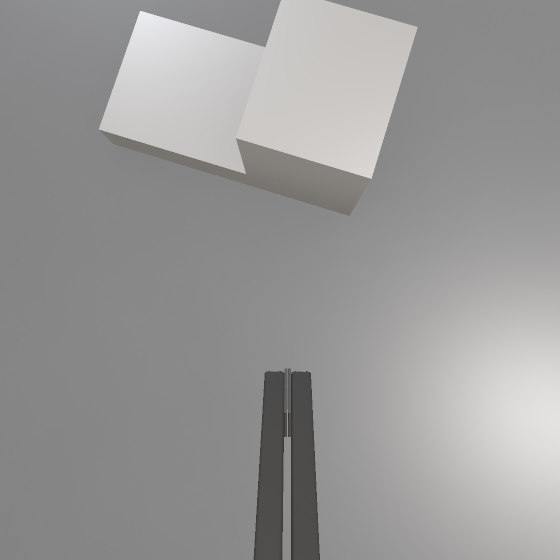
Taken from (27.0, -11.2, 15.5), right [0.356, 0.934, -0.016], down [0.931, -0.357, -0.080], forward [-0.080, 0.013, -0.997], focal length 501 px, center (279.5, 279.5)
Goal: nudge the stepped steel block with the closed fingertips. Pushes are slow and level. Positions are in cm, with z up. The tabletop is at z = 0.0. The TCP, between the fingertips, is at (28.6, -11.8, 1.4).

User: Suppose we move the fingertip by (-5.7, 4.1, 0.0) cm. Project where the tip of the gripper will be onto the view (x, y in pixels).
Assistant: (348, 142)

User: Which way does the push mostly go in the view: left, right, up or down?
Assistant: up

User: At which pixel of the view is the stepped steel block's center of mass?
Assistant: (281, 112)

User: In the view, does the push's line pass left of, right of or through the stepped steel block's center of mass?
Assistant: Right of it

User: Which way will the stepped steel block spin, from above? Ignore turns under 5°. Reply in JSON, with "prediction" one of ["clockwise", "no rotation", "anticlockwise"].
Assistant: {"prediction": "anticlockwise"}
